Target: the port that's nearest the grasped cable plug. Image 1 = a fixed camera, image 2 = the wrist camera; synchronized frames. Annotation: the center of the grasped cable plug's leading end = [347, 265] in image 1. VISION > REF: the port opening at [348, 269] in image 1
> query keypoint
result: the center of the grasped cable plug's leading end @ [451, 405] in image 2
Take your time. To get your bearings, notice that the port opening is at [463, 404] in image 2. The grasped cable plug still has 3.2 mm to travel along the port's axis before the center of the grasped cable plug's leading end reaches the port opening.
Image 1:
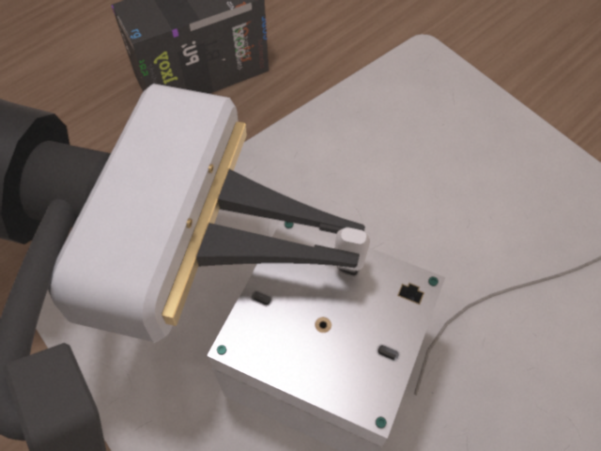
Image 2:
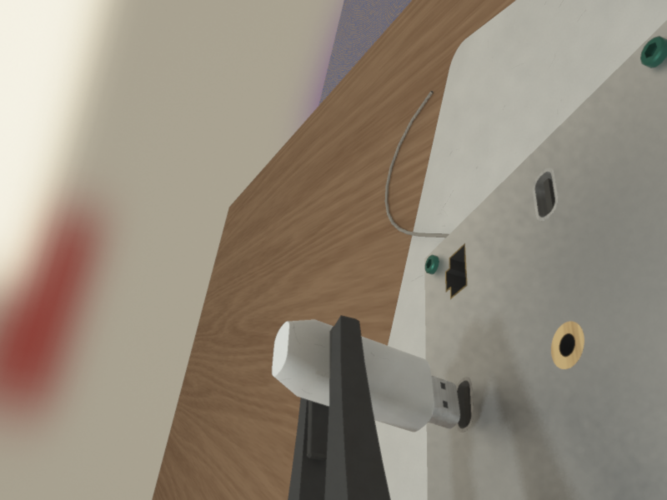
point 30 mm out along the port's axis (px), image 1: [352, 244]
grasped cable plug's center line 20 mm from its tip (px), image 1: [350, 253]
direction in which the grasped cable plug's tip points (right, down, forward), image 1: [0.01, 0.40, 0.92]
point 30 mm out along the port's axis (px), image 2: [346, 376]
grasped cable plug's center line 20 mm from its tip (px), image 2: [378, 381]
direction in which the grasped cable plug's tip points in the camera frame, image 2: [0.87, 0.35, 0.34]
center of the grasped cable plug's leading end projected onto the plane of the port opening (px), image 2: [463, 408]
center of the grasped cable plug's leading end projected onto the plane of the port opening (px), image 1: [347, 268]

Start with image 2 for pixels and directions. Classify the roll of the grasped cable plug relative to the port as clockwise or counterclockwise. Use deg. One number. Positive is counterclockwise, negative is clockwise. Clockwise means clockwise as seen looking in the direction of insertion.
11

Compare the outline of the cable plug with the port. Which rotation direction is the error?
Counterclockwise

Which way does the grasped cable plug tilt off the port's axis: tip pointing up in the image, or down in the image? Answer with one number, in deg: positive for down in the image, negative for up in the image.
5

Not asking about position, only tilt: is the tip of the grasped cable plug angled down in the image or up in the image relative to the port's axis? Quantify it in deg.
5° down

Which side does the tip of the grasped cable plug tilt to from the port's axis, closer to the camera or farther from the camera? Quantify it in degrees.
5° farther

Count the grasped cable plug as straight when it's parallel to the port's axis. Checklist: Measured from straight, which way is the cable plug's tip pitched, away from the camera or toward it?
The tip is pitched 5° away from the camera.
